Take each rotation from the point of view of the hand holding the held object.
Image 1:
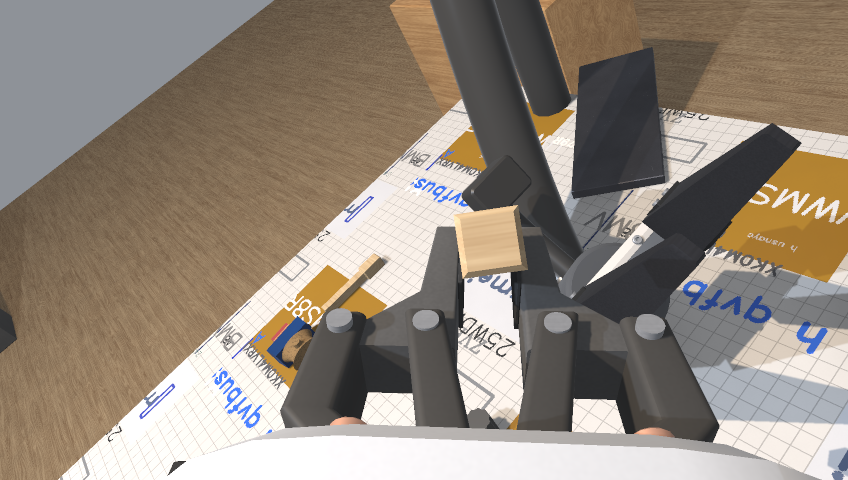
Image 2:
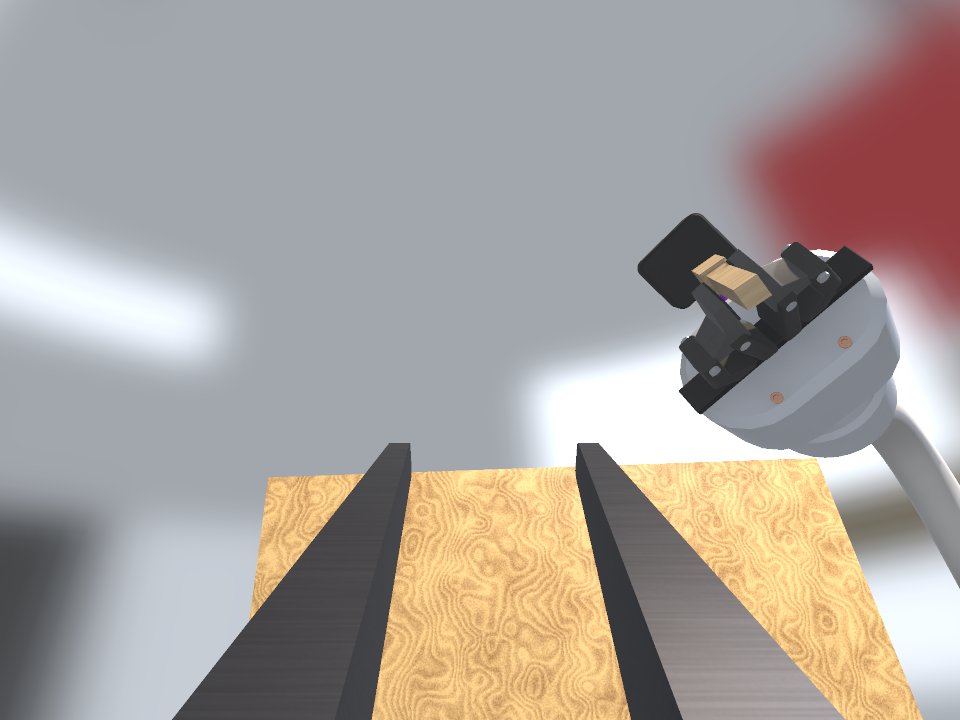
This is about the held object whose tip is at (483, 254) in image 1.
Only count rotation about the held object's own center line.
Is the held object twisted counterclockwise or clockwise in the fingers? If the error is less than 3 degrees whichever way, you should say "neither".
counterclockwise

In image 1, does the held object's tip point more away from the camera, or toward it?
away

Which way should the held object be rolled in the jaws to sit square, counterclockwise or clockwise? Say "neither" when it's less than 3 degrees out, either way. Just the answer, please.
clockwise
